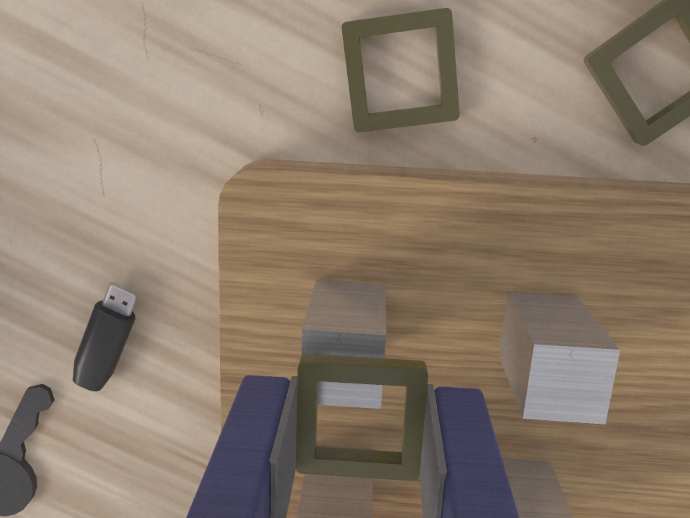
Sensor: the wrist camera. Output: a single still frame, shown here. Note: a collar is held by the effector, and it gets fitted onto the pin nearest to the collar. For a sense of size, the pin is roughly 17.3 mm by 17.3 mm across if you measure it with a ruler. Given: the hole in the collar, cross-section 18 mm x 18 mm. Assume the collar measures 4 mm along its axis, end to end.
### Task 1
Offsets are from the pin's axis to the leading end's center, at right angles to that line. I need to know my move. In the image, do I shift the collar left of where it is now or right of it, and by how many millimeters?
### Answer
Left of it, 4.6 mm

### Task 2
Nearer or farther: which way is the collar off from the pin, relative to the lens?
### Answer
Farther
